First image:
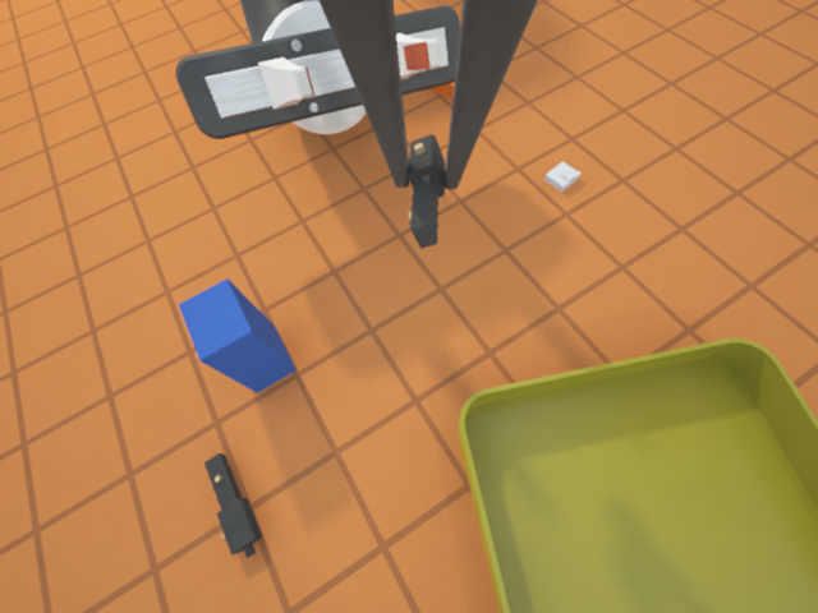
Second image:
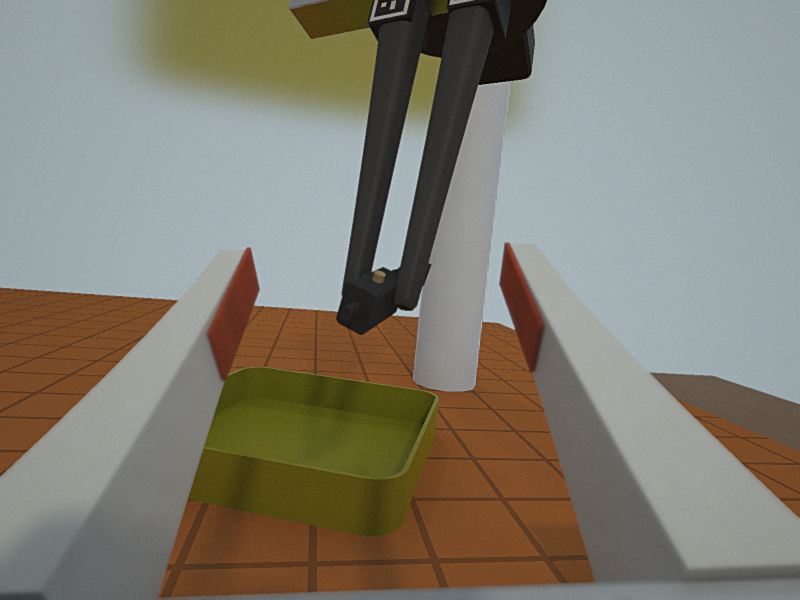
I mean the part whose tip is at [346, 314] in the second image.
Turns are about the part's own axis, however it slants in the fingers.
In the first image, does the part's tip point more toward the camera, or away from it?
away
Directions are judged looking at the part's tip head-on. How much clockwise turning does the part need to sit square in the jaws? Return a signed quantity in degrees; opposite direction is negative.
-23
